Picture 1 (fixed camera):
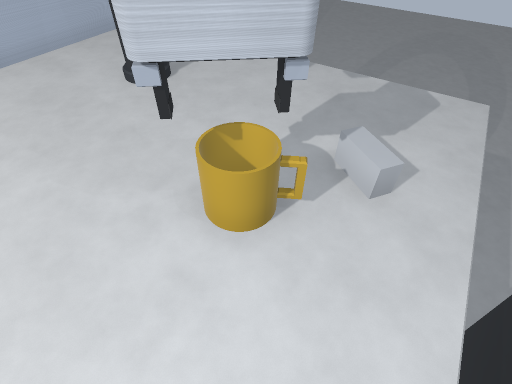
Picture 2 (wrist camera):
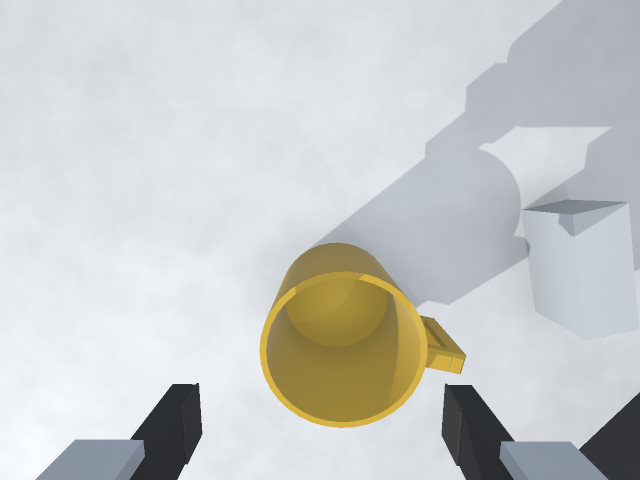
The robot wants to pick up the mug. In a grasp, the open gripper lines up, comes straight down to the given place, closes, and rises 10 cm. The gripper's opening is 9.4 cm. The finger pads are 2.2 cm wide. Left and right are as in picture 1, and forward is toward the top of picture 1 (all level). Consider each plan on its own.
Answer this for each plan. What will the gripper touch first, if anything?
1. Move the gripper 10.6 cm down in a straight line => The mug
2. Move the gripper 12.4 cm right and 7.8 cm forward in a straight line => Nothing
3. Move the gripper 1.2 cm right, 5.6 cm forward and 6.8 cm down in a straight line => Nothing
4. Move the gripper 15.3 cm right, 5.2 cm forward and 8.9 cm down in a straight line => The mug
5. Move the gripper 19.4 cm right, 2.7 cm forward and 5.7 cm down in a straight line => Nothing
